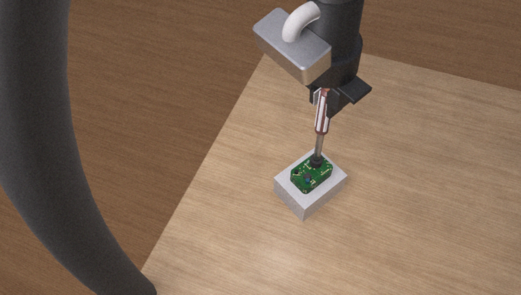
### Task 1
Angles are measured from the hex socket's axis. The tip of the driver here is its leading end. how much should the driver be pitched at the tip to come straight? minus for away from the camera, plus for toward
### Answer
-3.1°
